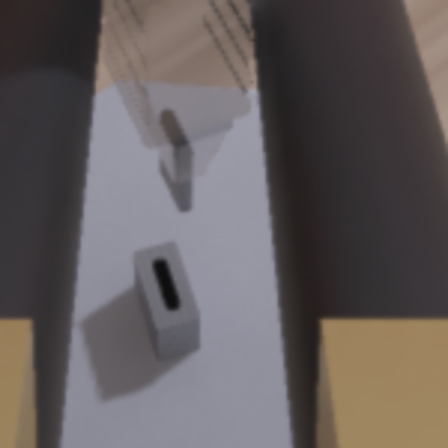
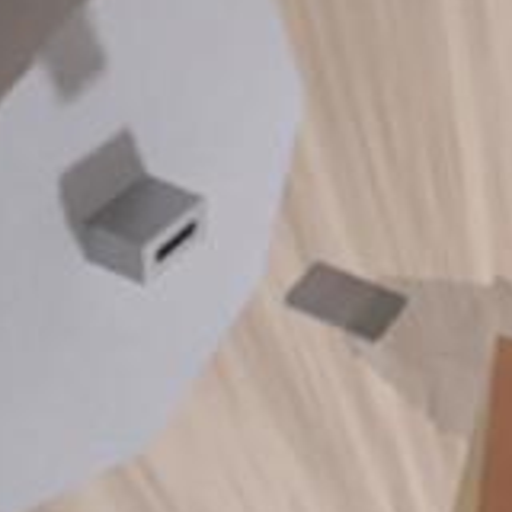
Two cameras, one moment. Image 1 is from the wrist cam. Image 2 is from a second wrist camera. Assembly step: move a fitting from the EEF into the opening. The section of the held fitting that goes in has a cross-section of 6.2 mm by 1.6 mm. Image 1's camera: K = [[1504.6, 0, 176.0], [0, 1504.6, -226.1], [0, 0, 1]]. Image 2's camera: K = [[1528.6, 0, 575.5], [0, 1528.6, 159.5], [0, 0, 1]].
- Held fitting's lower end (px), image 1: [176, 189]
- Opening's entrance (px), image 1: [166, 284]
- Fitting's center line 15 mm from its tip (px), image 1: [176, 101]
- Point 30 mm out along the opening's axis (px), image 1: [164, 114]
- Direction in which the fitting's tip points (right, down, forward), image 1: [0.00, 0.75, 0.66]
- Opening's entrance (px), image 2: [176, 241]
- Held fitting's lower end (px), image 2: [301, 282]
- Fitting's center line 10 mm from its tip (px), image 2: [393, 321]
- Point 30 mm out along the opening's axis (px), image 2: [456, 360]
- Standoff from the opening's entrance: 11.5 mm
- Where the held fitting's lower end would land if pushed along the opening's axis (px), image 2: [199, 239]
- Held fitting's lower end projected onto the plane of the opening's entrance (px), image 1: [176, 249]
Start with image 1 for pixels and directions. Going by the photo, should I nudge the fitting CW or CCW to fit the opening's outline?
Nudge it 6.1° CW.
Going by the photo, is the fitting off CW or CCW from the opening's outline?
It's off 6.1° CCW.
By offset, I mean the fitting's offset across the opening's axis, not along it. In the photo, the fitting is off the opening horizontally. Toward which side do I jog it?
The left side
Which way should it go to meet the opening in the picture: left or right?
Left
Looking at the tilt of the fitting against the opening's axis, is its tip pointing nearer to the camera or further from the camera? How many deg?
0.0°
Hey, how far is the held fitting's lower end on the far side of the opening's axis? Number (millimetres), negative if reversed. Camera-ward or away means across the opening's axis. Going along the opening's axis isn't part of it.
4.1
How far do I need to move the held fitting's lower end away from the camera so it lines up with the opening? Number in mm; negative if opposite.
-4.1
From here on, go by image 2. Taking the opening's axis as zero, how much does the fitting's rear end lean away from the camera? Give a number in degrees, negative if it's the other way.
0.0
